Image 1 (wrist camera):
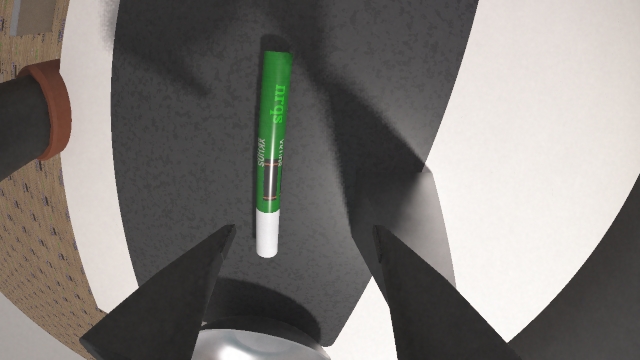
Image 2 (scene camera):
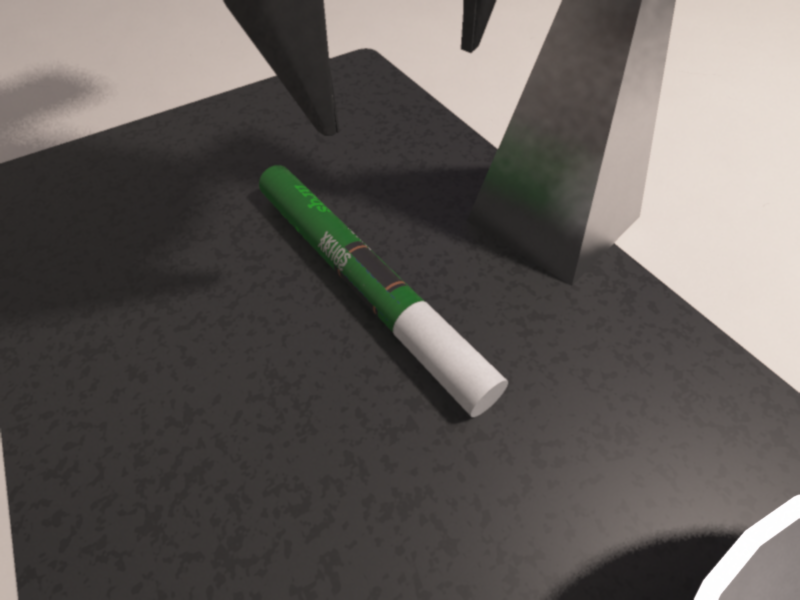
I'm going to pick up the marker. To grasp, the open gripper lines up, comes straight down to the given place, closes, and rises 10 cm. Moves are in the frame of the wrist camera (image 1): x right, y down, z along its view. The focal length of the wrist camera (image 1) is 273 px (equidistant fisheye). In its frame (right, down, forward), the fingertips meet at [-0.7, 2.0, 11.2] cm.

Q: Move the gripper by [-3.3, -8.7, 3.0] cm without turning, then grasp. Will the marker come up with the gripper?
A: Yes
